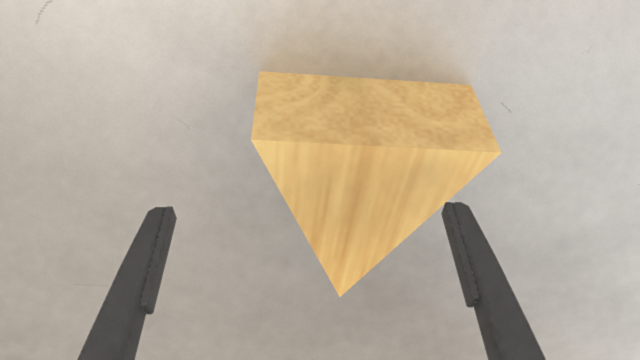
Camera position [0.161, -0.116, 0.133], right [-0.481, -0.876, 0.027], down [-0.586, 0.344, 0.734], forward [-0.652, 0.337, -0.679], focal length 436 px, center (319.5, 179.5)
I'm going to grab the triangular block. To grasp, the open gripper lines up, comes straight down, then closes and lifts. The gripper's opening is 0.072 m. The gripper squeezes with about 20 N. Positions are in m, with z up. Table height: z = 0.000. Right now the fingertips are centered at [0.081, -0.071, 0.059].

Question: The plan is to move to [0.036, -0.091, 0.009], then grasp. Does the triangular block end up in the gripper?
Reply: No

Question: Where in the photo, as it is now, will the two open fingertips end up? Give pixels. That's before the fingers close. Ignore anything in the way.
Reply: [317, 159] and [497, 156]

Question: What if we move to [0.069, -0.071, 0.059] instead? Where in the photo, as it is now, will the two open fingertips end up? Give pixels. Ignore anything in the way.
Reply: [203, 233] and [454, 229]

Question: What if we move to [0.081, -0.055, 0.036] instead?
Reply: [149, 171] and [376, 168]
